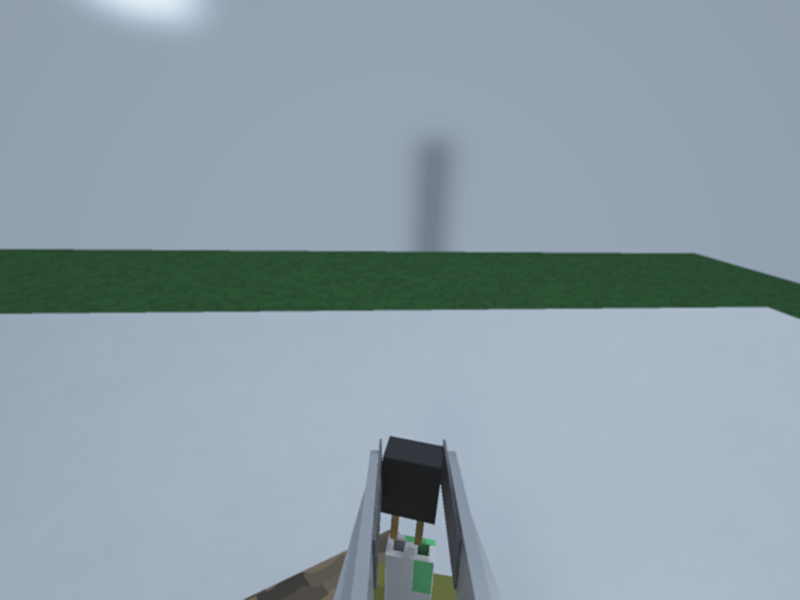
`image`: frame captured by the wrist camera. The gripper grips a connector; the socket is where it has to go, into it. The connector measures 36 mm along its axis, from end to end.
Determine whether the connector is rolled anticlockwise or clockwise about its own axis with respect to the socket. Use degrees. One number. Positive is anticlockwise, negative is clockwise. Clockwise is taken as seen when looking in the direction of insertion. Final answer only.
-3

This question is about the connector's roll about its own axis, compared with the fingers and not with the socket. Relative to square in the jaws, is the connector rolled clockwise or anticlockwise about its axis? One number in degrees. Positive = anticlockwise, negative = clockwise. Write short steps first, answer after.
Across its tip, its midline runs from [390, 535] to [421, 542]
Square in the fingers, that would run from [390, 538] to [422, 539]
So it's rolled about 12° clockwise
=> -12

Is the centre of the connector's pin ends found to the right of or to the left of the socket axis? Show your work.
Tip at [406, 538], socket at [411, 546]
Gap along the axis ≈ 3.1 mm
Pushed straight in, it lands at [405, 545]
Its miss has a component of 5.3 px to the left
Scale that way ≈ 3.06 px/mm
Offset = 5.3 / 3.06 = 1.7 mm
=> Left

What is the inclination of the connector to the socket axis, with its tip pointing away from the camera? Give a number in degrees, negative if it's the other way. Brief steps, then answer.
If it were straight, the connector would be seen about 36° from end-on
It's seen about 37° from end-on
Its tail end leans 37 - 36 = 1° further from the camera, so its tip points nearer to the camera
=> -1

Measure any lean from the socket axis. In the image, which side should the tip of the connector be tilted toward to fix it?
Right

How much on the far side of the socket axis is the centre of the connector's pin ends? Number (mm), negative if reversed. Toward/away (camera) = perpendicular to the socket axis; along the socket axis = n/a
0.2

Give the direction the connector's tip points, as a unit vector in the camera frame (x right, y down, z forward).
[-0.07, 0.94, 0.35]

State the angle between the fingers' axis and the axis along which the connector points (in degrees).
91 degrees

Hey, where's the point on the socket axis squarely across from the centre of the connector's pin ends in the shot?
[411, 539]

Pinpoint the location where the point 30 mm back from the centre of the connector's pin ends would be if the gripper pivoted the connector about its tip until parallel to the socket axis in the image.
[409, 467]
